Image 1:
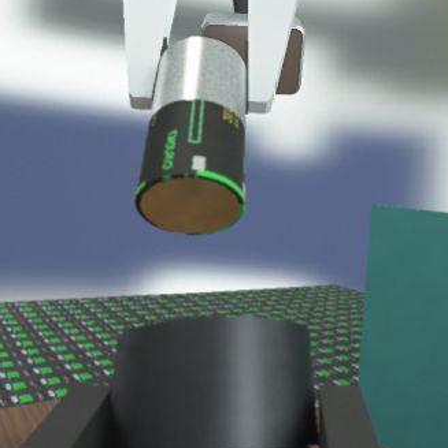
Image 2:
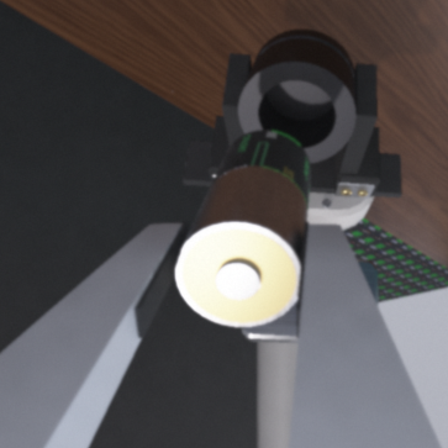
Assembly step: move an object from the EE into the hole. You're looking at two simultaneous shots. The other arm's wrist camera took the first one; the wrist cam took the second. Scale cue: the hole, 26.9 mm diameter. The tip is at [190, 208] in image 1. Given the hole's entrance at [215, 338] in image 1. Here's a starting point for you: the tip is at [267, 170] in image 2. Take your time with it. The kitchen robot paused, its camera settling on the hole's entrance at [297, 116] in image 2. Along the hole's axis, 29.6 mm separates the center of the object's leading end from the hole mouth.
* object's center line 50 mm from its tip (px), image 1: [203, 71]
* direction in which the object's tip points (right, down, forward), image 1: [0.04, 0.75, -0.66]
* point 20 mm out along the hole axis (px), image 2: [291, 148]
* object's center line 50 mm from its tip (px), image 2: [238, 278]
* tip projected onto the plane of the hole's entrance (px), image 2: [279, 119]
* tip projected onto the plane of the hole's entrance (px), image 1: [185, 338]
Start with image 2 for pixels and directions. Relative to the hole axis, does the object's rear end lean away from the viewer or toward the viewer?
toward
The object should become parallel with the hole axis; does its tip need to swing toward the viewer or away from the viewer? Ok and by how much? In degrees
toward, 10 degrees
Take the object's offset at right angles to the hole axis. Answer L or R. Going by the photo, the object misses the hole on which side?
L
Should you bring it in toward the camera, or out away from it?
In toward the camera
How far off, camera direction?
3 mm too far from the camera.
